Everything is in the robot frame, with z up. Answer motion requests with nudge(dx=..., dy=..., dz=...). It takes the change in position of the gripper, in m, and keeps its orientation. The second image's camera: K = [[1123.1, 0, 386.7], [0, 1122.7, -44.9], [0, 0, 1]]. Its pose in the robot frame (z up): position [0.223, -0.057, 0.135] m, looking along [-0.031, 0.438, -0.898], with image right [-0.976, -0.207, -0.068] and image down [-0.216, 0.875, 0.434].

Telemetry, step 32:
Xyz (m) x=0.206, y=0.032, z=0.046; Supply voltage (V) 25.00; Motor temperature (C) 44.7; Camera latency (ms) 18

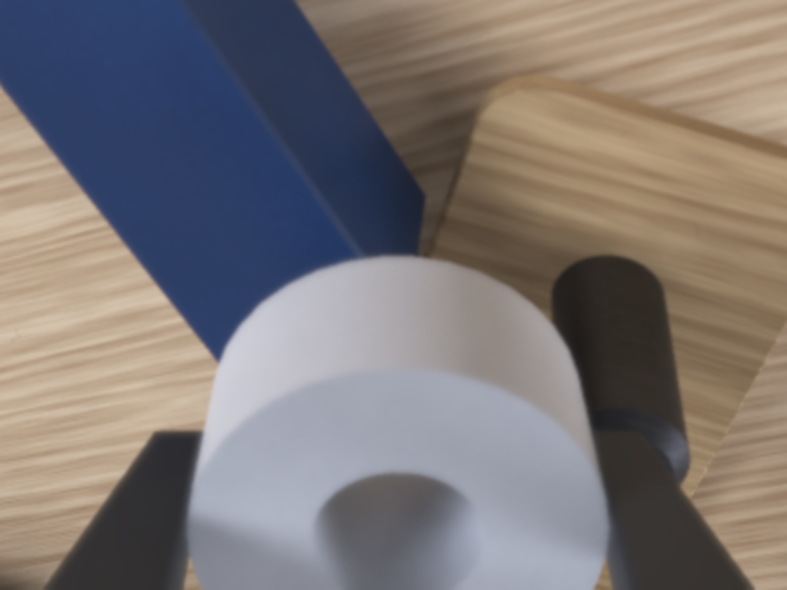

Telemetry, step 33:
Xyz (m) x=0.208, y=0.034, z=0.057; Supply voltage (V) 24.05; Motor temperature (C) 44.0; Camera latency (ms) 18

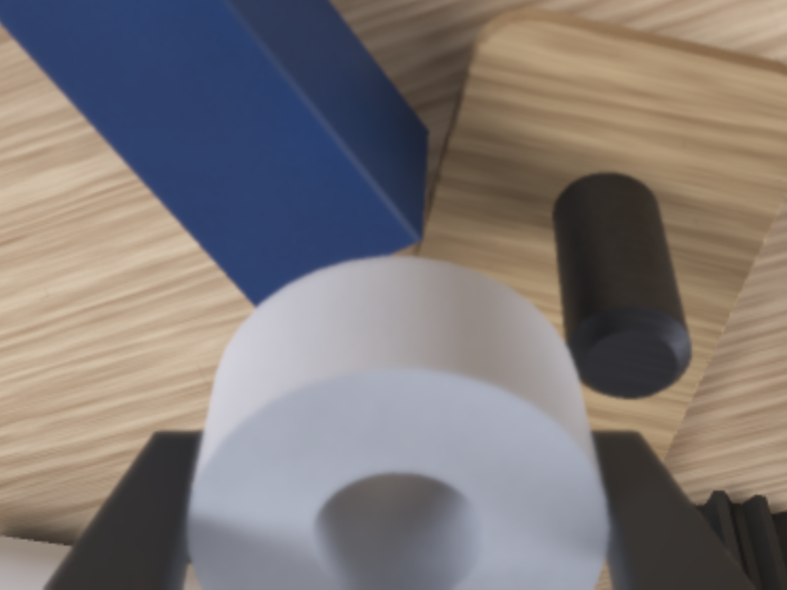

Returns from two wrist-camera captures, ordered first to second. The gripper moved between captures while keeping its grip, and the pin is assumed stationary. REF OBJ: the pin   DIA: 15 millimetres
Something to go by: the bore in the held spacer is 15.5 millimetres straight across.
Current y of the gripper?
0.034 m
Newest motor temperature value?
44.0 C
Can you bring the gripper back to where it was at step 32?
nudge(dx=-0.002, dy=-0.002, dz=-0.011)
